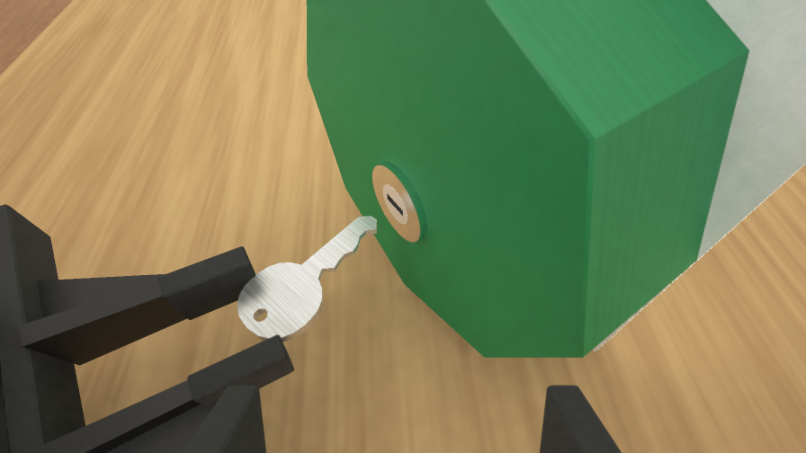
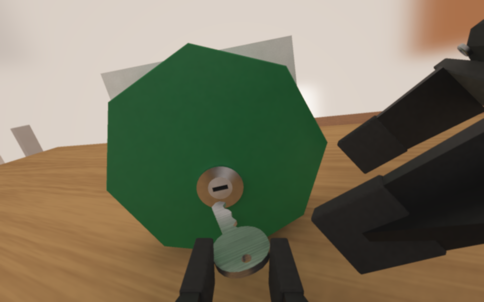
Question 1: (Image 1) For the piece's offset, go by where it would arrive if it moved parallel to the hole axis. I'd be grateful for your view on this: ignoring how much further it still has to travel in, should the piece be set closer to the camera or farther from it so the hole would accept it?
closer
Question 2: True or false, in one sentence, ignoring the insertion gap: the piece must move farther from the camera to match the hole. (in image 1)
False, it must not move farther from the camera.
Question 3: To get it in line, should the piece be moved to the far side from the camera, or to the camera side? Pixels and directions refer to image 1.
To the camera side, 6 mm.
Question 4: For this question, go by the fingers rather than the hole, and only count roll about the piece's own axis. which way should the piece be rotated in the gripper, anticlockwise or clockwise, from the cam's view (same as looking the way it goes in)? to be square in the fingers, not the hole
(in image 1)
clockwise
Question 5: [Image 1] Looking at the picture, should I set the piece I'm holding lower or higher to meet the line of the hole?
higher
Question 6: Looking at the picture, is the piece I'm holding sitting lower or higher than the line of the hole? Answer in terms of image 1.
lower
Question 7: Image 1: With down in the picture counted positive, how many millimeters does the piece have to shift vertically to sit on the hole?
-1 mm
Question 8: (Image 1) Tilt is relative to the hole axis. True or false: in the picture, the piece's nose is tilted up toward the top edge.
True
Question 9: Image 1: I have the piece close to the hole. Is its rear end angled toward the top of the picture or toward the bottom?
Bottom
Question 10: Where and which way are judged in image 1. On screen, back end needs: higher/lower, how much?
Higher, 12°
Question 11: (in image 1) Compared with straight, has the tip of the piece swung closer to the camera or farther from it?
farther
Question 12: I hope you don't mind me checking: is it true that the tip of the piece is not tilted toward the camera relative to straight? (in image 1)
Yes
